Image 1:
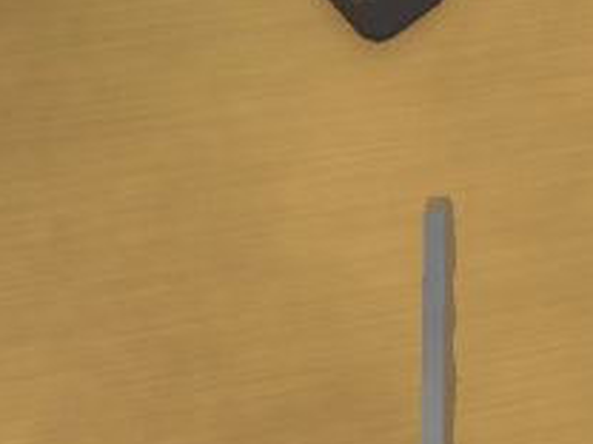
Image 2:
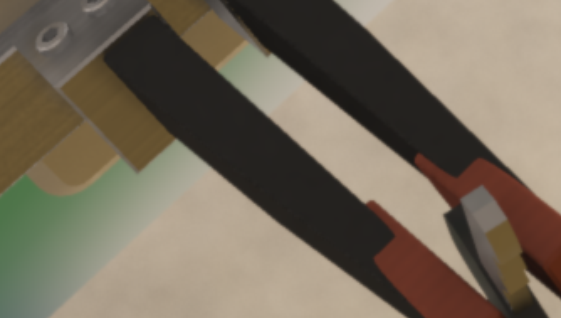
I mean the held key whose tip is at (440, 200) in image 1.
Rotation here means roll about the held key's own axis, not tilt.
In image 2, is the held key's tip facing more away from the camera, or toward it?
Toward
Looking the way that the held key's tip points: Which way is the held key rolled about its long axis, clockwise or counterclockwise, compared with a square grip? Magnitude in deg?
12 deg counterclockwise
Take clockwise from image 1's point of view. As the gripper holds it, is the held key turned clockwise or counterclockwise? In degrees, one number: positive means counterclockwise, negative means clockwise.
12
